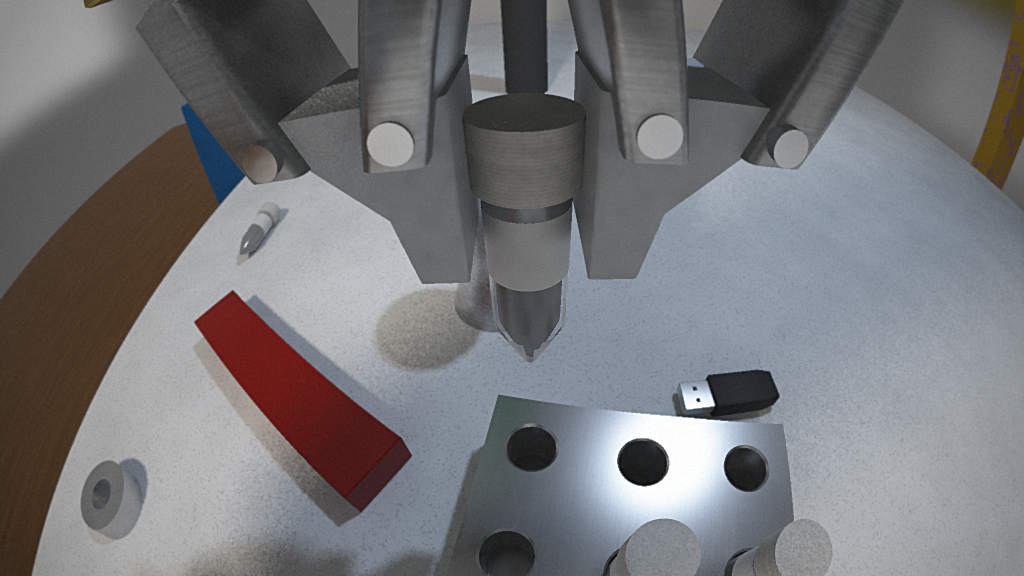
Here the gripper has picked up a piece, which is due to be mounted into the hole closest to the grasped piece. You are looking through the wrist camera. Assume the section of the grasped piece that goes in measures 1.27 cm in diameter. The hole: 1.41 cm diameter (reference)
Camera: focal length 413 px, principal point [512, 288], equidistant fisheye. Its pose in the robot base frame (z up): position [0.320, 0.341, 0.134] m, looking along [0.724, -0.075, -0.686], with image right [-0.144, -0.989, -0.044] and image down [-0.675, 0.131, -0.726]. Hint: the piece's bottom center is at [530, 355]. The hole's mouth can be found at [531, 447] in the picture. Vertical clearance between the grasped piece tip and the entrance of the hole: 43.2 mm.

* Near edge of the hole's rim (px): [531, 469]
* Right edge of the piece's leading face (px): [538, 355]
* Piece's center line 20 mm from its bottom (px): [528, 281]
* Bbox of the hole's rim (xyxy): [506, 425, 556, 469]
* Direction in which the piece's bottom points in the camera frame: [0.04, 0.73, 0.68]
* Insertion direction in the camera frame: [0.04, 0.73, 0.69]
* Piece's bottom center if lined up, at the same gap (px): [530, 355]
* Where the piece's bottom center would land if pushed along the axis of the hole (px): [531, 447]
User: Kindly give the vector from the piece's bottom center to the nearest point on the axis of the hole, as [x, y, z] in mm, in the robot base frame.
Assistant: [0.0, 0.0, 0.0]
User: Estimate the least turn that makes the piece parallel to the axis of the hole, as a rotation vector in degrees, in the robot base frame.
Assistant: [0, 0, 0]
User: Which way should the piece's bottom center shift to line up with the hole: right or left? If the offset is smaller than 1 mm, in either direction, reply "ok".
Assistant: ok
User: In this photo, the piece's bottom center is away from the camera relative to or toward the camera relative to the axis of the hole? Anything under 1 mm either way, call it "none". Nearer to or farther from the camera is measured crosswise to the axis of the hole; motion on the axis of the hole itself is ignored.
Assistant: none
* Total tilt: 0°
